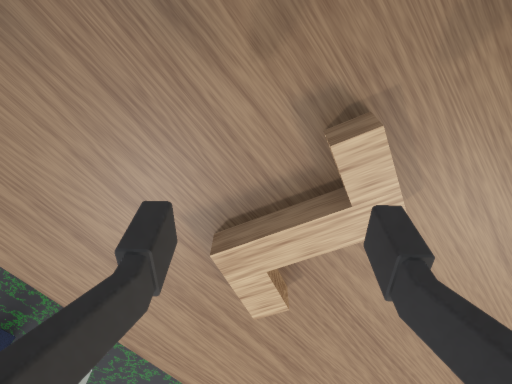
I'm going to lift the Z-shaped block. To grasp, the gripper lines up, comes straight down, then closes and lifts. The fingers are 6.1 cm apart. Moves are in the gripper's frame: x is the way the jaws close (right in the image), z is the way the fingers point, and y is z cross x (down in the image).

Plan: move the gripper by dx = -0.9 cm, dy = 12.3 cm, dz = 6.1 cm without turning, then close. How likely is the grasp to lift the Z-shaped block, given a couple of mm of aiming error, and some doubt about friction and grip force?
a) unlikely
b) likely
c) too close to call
a
